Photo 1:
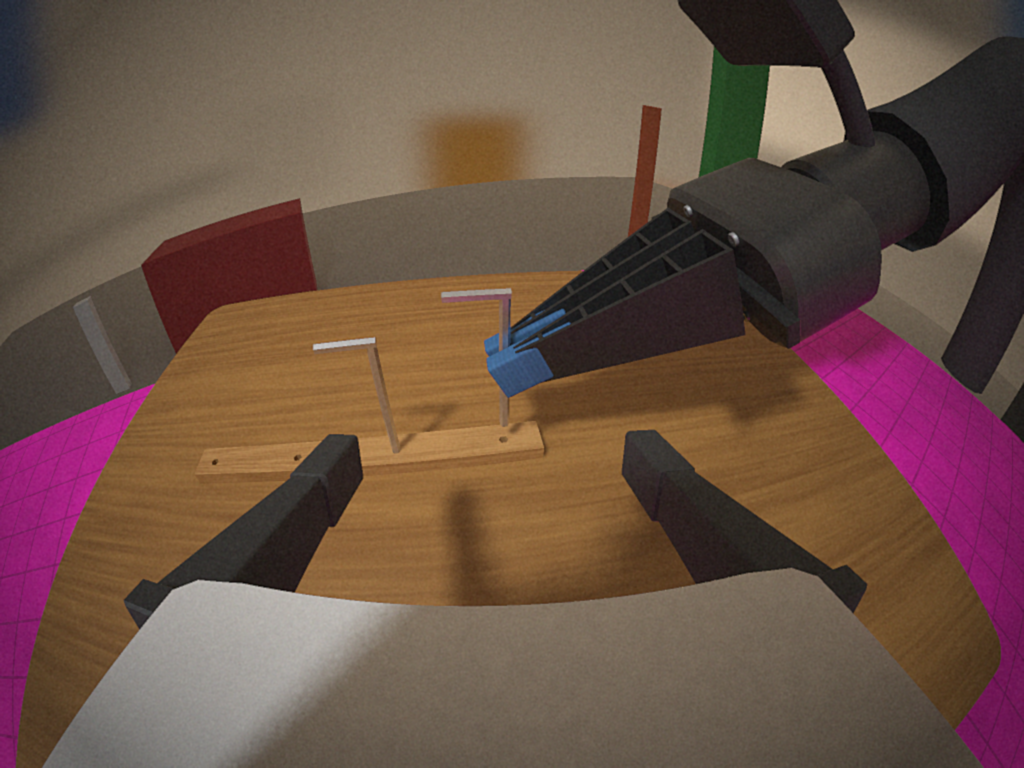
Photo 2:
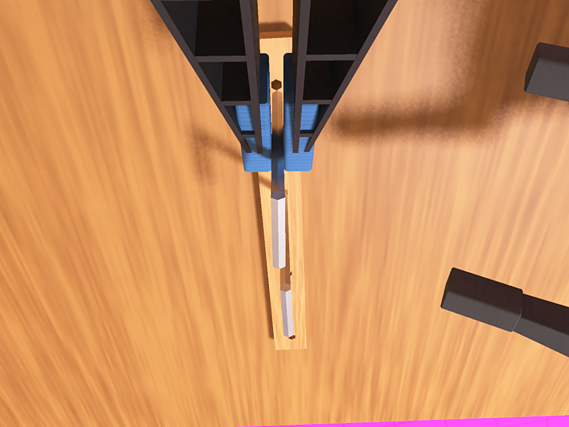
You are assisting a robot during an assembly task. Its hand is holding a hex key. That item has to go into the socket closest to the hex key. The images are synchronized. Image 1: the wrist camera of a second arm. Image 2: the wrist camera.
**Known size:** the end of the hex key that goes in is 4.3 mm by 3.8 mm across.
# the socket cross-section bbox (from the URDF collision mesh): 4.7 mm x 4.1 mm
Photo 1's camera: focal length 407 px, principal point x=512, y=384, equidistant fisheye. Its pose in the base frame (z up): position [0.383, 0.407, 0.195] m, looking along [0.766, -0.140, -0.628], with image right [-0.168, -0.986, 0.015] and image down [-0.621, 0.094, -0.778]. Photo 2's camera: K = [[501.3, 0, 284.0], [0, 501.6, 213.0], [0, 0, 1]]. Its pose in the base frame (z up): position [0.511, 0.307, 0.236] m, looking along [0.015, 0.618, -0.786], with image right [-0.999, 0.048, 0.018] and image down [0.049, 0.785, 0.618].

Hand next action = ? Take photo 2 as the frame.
Roll the hex key 2 degrees counterclockwise, as seen from its tail end. Then slide it straight in.
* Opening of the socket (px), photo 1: x=503, y=439
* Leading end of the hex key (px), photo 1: x=504, y=424
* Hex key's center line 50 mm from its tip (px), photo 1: x=504, y=330
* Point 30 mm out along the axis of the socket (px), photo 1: x=503, y=391
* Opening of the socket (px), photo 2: x=276, y=84
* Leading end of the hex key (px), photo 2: x=277, y=95
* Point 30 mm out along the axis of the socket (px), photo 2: x=276, y=121
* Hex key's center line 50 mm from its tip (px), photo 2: x=277, y=170
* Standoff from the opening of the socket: 10 mm
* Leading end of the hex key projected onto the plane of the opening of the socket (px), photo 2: x=277, y=83
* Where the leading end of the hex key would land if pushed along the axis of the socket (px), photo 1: x=504, y=439
